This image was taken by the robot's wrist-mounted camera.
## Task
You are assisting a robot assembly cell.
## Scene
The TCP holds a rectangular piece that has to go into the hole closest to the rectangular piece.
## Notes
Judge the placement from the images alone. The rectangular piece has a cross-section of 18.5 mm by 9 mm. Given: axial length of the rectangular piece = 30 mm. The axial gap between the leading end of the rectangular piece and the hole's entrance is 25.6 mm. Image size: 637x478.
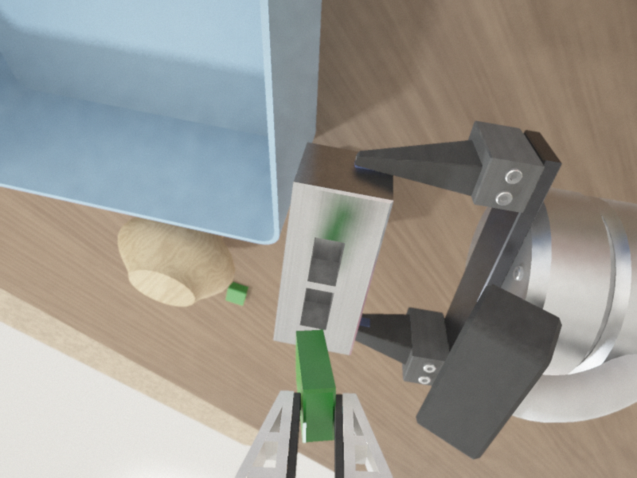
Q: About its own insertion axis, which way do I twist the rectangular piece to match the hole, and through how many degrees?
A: Clockwise, through 8 degrees.
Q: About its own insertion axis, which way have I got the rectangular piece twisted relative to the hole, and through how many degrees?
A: Counterclockwise, through 8 degrees.
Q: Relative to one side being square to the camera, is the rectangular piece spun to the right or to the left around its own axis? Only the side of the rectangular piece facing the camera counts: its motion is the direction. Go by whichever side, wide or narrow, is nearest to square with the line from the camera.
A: right
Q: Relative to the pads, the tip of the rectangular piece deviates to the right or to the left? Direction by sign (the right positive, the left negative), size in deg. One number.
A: -8
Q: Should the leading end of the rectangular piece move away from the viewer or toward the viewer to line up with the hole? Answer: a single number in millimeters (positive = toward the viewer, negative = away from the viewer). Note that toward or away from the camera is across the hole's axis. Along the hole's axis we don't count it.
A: -5.2
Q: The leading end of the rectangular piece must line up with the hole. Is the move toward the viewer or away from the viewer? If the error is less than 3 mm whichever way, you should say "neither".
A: away
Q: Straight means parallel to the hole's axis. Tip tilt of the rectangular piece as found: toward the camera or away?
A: As found, the tip is tilted 15° away from the camera.
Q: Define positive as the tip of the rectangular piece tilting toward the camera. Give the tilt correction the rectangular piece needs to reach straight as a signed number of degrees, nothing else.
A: 15
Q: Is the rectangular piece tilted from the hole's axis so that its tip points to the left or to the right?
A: left
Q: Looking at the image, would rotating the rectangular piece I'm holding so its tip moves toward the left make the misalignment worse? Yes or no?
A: Yes
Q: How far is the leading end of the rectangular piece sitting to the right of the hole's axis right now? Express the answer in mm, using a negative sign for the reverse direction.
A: 0.2
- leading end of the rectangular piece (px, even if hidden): x=309, y=352
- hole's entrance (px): x=316, y=309
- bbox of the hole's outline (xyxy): [299, 287, 334, 330]
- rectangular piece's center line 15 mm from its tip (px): x=313, y=382
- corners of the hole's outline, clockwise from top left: x=306, y=287, x=334, y=292, x=326, y=330, x=299, y=325
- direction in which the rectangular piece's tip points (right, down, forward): [-0.11, -0.38, 0.92]
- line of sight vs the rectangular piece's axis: 36°
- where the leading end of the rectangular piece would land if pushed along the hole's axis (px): x=318, y=299
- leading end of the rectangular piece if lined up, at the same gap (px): x=306, y=362
